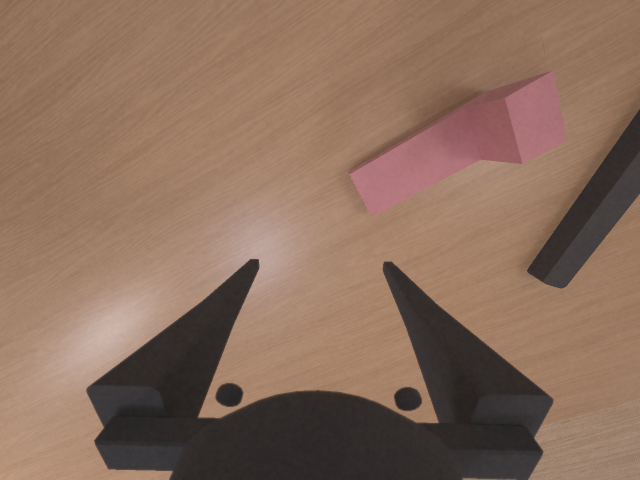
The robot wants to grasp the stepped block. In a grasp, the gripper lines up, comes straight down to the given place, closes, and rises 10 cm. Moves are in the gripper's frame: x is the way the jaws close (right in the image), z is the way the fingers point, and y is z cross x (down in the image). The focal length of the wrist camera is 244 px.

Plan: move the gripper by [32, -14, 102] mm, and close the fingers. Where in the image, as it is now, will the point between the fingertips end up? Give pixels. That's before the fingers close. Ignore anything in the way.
[356, 202]

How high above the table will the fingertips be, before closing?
10 mm

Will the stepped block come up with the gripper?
No.

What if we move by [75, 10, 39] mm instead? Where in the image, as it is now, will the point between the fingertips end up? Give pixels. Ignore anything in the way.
[422, 253]

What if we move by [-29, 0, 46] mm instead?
[283, 235]

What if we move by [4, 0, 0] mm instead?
[327, 265]

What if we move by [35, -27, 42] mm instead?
[373, 202]
